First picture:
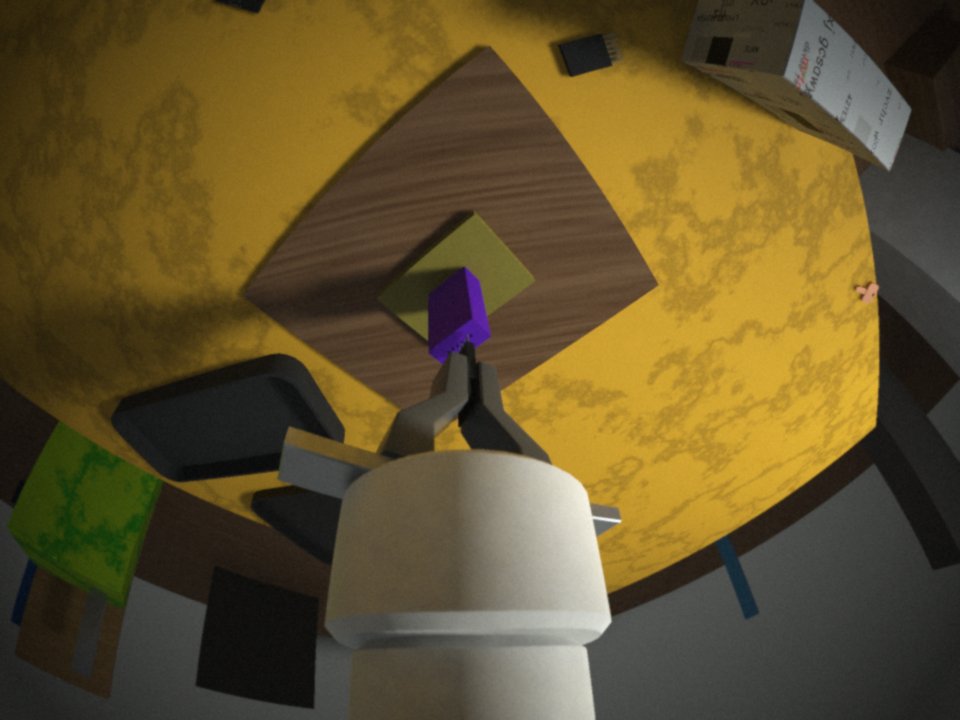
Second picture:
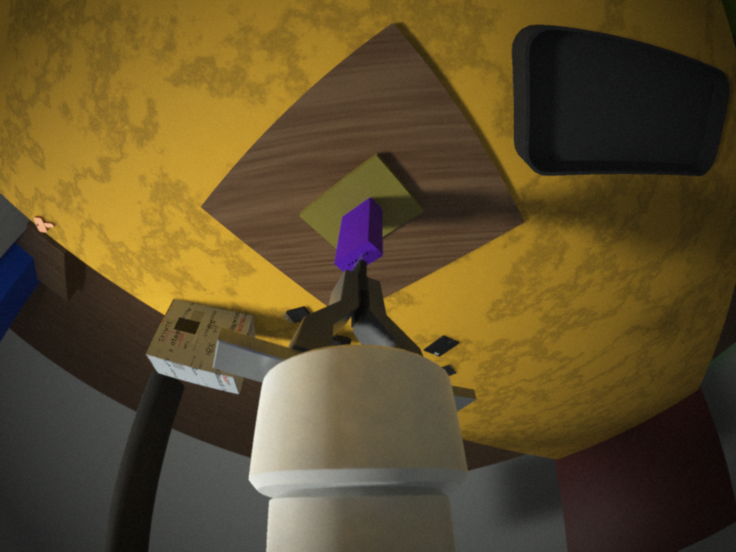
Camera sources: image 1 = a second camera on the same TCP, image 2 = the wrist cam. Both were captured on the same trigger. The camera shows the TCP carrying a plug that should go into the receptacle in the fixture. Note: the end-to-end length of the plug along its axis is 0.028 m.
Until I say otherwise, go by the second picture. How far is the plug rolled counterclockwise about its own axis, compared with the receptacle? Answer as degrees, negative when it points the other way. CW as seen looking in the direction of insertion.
23
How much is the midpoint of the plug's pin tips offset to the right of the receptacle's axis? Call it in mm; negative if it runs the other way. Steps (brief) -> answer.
Tip at (357, 261), receptacle at (358, 259)
Gap along the axis ≈ 1.3 mm
Pushed straight in, it lands at (357, 260)
Its miss has a component of 0.9 px left
Scale that way ≈ 1.83 px/mm
Offset = 0.9 / 1.83 = 0.5 mm
Final answer: -0.5
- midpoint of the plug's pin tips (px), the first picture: (460, 345)
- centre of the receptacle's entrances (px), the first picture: (459, 344)
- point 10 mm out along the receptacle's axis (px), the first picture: (460, 359)
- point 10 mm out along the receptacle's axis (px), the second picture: (357, 272)
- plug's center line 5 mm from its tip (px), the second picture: (356, 267)
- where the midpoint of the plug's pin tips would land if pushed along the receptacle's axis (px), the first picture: (460, 343)
